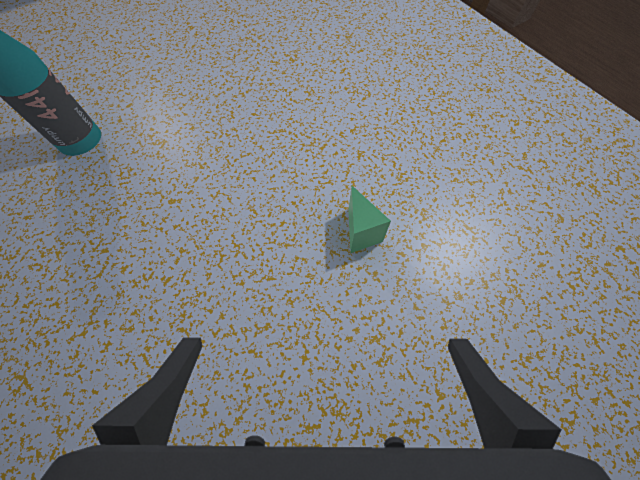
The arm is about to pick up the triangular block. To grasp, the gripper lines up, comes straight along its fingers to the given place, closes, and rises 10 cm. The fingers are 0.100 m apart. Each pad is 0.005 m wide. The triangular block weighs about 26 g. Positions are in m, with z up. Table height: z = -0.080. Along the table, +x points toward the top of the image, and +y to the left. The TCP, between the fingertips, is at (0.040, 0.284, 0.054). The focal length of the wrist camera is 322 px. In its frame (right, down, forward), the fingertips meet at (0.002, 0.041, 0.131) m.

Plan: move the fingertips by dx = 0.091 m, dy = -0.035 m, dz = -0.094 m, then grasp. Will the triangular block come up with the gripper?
No

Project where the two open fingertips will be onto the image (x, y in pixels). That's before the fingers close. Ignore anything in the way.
(304, 239) and (431, 239)

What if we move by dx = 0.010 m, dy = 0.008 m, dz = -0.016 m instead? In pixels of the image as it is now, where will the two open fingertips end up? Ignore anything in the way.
(199, 325) and (414, 326)

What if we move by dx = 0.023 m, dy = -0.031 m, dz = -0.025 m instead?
(286, 301) and (485, 301)

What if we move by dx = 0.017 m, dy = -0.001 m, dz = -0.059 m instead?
(241, 326) and (410, 327)

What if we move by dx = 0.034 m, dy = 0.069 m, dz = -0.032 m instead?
(105, 285) and (289, 285)

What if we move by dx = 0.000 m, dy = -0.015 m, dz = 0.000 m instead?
(239, 341) and (486, 342)

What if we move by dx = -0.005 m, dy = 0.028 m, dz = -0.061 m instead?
(187, 366) and (362, 367)

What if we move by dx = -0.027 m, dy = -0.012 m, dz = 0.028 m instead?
(195, 424) and (542, 427)

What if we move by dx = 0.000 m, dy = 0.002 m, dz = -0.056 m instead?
(232, 355) and (409, 356)
